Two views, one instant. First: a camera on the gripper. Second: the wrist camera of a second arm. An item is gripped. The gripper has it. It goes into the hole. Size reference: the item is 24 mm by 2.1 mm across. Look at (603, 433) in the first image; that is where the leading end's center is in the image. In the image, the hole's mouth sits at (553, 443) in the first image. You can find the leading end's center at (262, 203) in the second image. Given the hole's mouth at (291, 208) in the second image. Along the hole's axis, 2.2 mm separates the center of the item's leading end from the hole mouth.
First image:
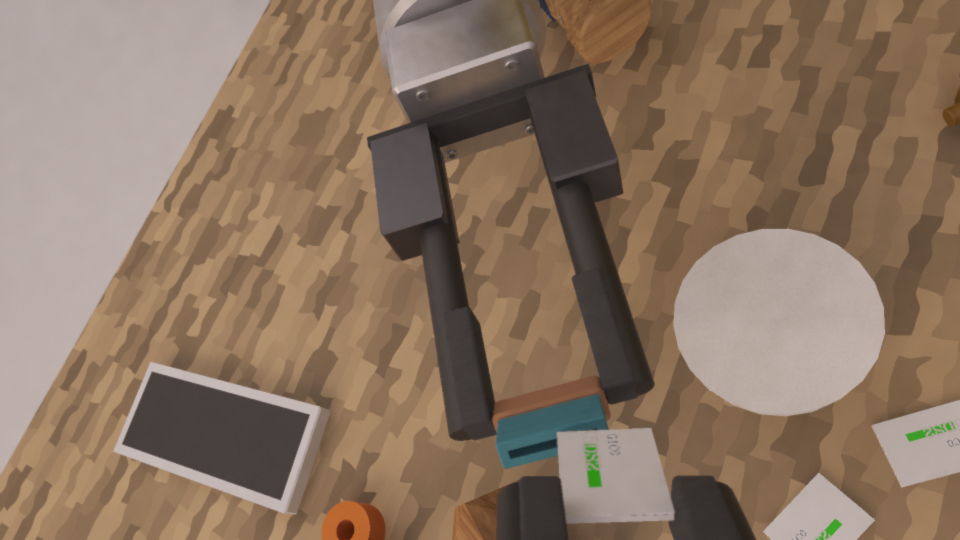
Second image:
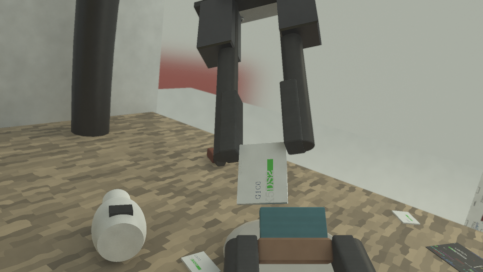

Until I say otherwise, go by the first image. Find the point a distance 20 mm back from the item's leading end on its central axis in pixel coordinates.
(612, 482)

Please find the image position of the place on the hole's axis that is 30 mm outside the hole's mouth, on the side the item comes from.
(558, 511)

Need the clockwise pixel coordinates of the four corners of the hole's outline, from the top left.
(507, 451), (596, 428), (599, 436), (510, 459)

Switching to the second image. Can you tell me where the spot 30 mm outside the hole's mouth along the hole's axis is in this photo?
(287, 149)

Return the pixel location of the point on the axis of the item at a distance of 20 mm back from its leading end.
(262, 165)

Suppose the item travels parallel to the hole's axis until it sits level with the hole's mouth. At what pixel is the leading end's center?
(262, 208)

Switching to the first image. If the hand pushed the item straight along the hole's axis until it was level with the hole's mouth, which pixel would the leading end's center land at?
(602, 428)

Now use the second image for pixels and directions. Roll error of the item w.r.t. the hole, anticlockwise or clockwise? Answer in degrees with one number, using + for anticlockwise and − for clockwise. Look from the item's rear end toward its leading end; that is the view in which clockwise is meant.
-12.5

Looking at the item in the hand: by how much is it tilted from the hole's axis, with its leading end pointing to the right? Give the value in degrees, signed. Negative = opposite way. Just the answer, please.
-1.8

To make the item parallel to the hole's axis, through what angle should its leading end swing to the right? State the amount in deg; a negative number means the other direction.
1.8

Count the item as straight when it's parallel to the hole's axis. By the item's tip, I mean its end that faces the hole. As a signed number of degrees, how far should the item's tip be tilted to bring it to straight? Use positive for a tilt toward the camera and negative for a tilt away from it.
-5.7°

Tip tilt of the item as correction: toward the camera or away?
As correction, the tip should be tilted 5.7° away from the camera.

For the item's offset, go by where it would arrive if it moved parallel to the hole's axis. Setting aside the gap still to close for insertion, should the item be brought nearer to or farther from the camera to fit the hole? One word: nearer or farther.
farther

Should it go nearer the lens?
No

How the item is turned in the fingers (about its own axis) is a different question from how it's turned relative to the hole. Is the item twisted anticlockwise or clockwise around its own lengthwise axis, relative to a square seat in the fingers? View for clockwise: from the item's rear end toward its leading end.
Anticlockwise

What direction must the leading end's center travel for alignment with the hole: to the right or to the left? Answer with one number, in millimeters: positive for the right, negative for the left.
13.5

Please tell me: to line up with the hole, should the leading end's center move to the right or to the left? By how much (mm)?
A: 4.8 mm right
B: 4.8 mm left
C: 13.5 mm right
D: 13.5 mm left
C
